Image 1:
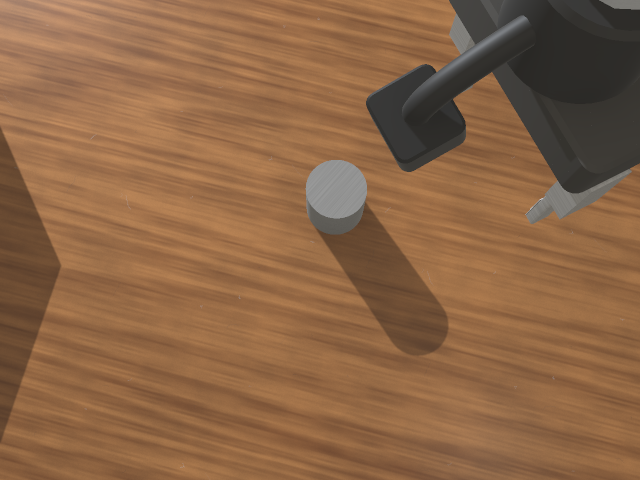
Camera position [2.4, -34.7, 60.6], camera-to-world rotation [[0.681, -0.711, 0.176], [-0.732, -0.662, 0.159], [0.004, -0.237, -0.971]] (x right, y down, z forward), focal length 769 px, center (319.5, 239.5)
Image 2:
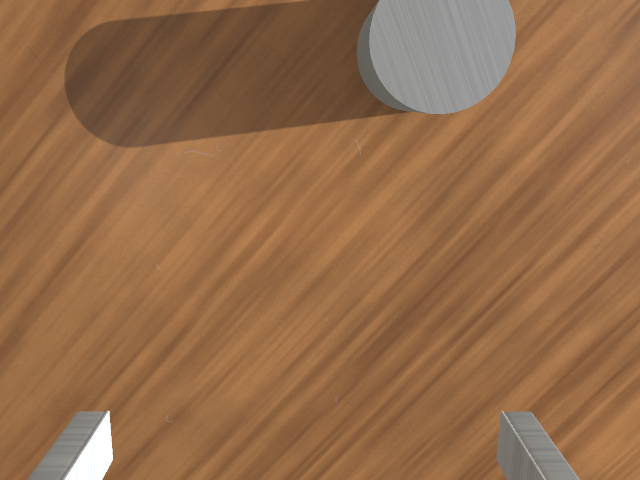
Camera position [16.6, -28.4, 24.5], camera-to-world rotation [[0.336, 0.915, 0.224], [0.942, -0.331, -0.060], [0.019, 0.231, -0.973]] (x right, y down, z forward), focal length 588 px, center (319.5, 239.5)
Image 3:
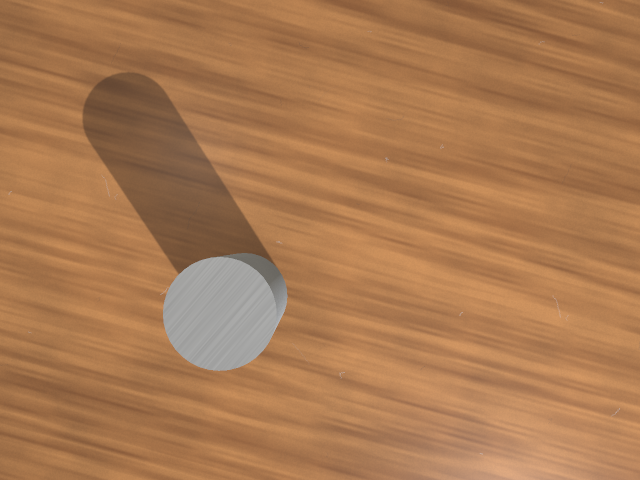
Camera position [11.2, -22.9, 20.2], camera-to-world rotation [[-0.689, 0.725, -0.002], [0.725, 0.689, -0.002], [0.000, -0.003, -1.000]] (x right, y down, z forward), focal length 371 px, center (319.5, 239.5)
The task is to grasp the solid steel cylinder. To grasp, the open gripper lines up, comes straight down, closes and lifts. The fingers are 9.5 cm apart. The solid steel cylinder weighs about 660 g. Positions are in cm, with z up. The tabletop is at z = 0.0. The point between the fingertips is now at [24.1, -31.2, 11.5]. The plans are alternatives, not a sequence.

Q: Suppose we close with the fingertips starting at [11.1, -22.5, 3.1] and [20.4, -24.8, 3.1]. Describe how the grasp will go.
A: It's held firmly, and lifts cleanly.

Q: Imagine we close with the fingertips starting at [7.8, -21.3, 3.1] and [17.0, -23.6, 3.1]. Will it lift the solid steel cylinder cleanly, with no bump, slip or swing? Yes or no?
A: No
